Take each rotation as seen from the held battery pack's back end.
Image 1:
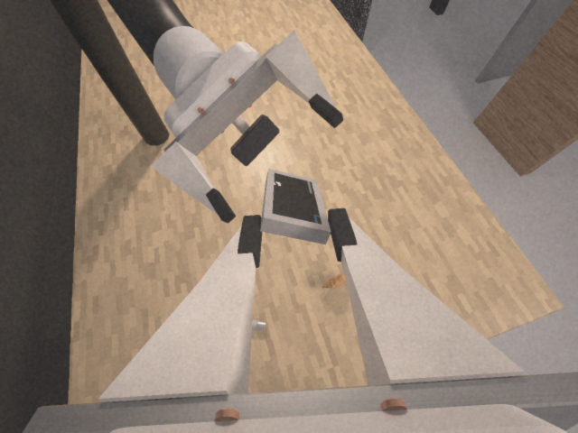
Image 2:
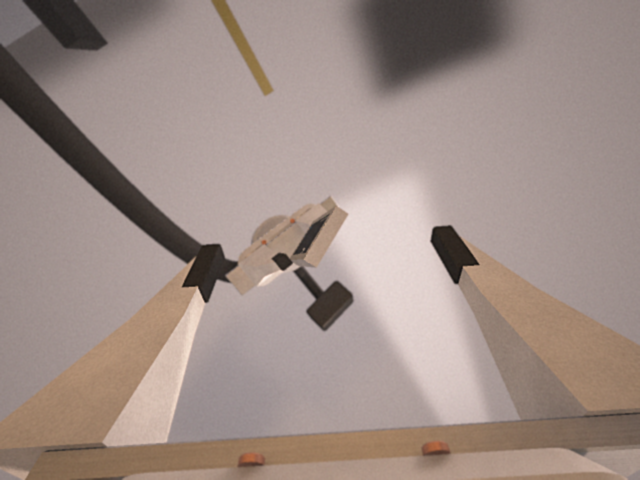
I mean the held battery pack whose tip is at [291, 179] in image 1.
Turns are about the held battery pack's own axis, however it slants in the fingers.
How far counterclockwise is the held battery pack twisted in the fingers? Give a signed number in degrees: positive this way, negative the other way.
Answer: -19.8
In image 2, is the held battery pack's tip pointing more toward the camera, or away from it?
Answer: Toward
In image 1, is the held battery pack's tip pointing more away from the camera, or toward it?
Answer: Away
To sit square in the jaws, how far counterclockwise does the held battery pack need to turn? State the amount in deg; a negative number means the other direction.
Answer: 19.8
